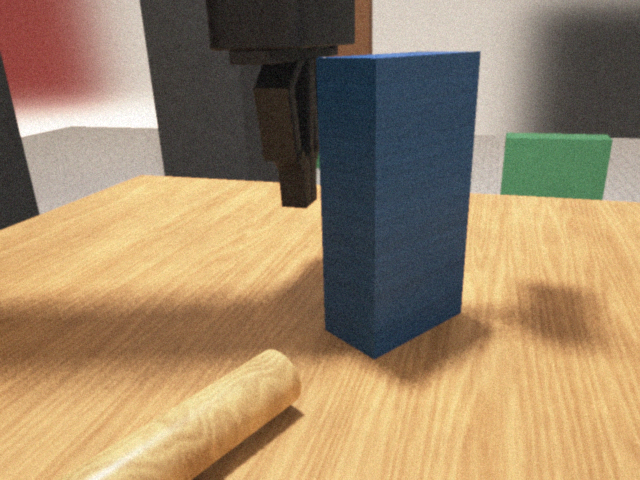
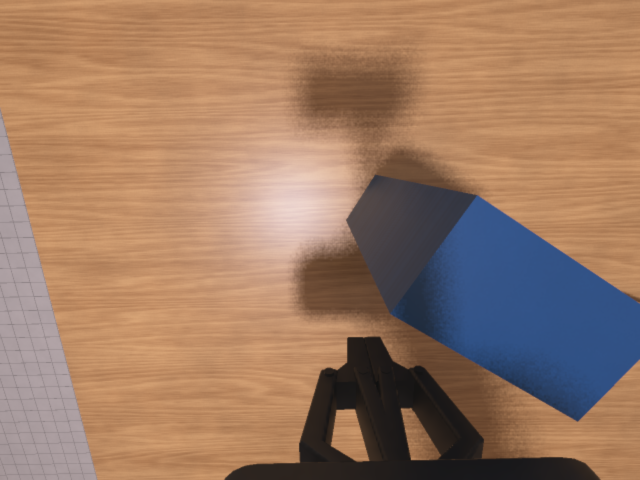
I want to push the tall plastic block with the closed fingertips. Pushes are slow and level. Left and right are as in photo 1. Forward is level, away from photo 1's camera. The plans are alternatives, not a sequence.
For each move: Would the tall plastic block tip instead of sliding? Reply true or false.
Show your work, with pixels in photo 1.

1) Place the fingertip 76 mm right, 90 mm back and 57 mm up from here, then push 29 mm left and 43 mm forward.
Center of mass: [397, 200]
Path: [493, 119] to [397, 107]
The push is 107 mm up, and the edge of the base is 18 mm past the center of mass.
Tipping takes table friction over about 0.2, and most tables have more.
Answer: true

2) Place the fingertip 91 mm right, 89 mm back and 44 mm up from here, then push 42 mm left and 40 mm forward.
Center of mass: [397, 200]
Path: [530, 151] to [402, 136]
The push is 95 mm up, and the edge of the base is 18 mm past the center of mass.
Tipping takes table friction over about 0.2, and most tables have more.
Answer: true
